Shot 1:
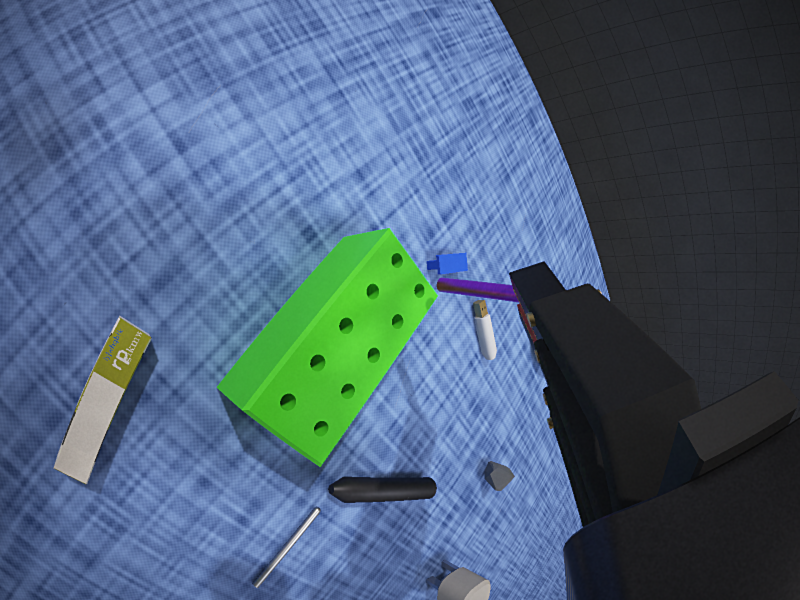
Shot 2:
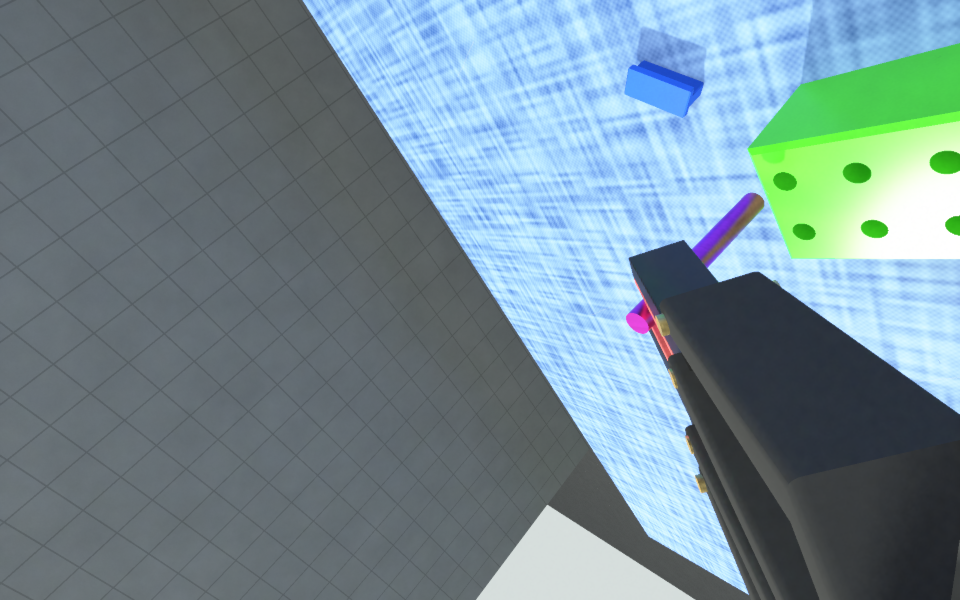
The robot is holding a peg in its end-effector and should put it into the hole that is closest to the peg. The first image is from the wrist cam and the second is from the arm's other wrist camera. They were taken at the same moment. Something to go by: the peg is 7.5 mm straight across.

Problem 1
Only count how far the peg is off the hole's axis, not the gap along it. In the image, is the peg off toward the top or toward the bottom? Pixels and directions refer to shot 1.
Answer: Top
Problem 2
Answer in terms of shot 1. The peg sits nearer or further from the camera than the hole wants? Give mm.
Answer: Further, 4.1 mm.
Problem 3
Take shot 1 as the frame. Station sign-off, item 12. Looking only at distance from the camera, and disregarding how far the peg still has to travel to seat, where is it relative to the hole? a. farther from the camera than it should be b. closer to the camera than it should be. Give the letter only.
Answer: a
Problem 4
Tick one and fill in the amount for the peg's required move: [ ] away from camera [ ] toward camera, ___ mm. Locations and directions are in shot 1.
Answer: Toward camera, 4.1 mm
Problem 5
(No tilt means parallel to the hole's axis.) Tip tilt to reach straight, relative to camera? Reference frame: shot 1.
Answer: 4° away from the camera.
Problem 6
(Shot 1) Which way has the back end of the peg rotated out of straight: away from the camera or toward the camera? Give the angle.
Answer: Away from the camera, 4°
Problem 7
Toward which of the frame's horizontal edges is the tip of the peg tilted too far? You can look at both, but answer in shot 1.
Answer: Toward the top edge
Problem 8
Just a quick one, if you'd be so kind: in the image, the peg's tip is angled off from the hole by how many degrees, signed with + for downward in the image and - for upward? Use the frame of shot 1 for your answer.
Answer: -6°
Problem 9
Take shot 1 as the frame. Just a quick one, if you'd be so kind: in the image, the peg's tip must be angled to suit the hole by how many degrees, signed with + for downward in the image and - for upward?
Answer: +6°
